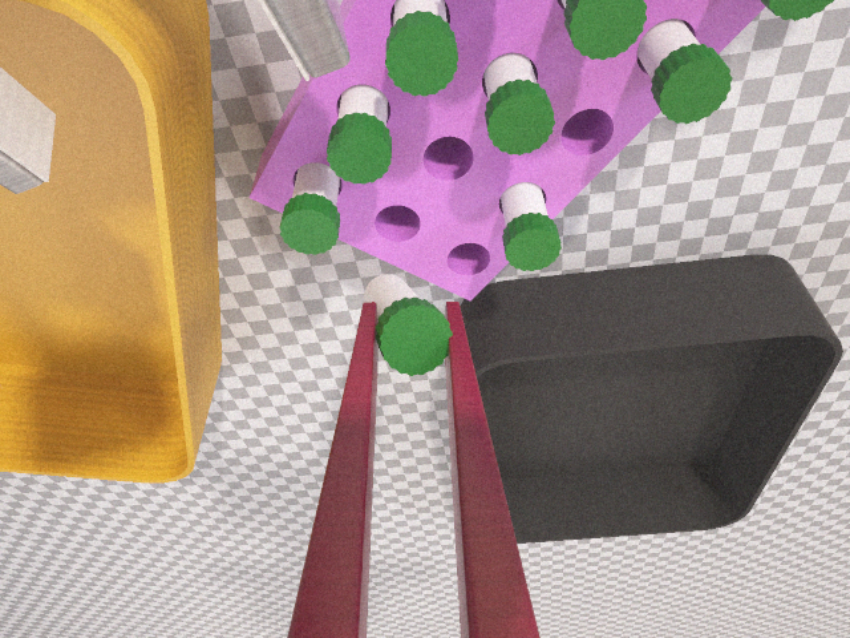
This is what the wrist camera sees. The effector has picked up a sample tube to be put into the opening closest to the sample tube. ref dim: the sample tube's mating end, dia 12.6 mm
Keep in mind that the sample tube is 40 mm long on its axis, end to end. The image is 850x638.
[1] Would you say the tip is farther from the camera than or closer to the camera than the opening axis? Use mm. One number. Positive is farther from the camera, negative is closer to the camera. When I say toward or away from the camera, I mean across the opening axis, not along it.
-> -2
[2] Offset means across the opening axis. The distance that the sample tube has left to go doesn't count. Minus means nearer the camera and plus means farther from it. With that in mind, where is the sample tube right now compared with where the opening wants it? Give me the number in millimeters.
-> -2 mm
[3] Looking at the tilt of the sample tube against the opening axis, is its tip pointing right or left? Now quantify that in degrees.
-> left, 10°
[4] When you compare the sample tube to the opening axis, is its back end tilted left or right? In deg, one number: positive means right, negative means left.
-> 10
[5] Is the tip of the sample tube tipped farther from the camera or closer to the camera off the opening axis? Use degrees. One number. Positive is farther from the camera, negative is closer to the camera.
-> 31
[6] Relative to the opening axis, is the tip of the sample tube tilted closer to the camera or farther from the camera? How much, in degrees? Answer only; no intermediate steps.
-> farther, 31°
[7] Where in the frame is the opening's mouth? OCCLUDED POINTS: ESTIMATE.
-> [397, 224]
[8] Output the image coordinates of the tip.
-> [386, 296]
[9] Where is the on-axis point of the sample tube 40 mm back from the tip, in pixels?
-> [416, 340]
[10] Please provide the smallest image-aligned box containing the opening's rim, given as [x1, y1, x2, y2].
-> [374, 205, 420, 241]
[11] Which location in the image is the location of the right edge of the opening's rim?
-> [420, 224]
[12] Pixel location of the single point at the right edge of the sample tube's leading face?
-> [406, 295]
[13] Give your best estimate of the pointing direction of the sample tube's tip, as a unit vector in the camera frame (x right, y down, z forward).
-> [-0.22, -0.27, 0.94]
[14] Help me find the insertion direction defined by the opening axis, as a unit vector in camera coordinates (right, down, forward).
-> [-0.02, -0.73, 0.68]
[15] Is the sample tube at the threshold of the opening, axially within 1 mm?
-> no
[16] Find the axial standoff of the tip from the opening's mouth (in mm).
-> 34 mm
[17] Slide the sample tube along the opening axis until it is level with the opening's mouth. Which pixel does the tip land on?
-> [388, 218]
